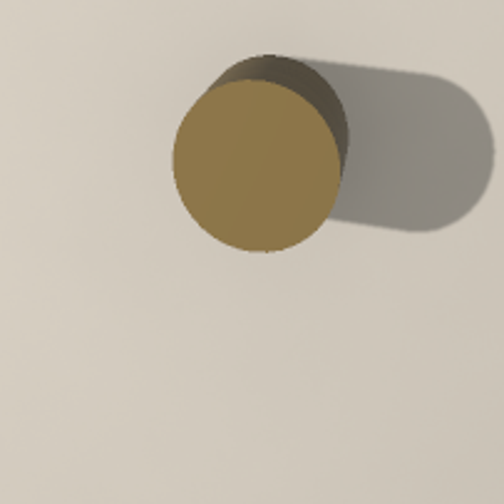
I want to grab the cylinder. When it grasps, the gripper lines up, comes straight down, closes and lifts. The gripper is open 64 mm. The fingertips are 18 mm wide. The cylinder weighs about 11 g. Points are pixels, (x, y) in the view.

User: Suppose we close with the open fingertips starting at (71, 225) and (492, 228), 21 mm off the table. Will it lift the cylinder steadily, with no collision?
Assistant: Yes
